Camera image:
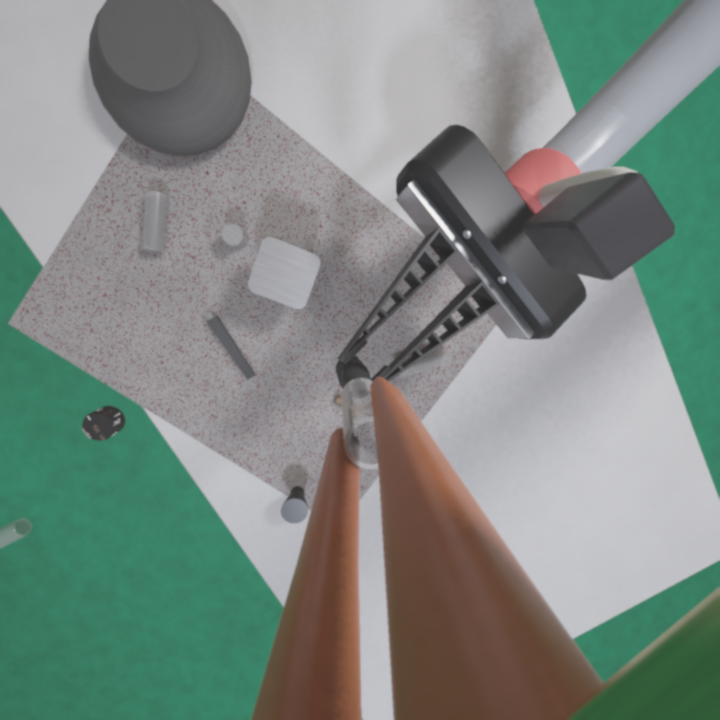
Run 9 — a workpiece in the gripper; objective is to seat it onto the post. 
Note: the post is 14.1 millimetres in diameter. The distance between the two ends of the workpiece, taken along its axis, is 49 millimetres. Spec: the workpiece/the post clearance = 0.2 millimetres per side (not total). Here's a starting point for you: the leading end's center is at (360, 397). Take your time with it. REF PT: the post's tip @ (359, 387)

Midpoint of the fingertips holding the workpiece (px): (364, 413)
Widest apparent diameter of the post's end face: 21 px
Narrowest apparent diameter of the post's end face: 21 px
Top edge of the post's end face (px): (359, 377)
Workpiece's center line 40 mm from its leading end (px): (369, 432)
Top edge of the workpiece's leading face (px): (360, 377)
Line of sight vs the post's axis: 15 deg
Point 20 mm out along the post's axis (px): (365, 397)
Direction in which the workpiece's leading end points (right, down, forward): [-0.07, -0.20, 0.98]
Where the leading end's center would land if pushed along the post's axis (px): (354, 384)
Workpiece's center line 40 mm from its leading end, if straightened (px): (375, 426)
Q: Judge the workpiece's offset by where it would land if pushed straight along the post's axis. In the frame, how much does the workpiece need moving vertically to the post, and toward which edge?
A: 1.7 mm, toward the bottom edge
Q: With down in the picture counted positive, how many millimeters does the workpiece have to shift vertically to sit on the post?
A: 1.7 mm
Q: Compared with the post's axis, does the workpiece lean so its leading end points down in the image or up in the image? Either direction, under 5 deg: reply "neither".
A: neither
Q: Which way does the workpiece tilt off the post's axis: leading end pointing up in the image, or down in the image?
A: Up
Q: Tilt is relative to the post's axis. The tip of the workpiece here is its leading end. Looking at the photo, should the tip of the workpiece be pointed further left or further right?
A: It should be pointed further left.
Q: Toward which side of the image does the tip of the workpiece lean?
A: Right
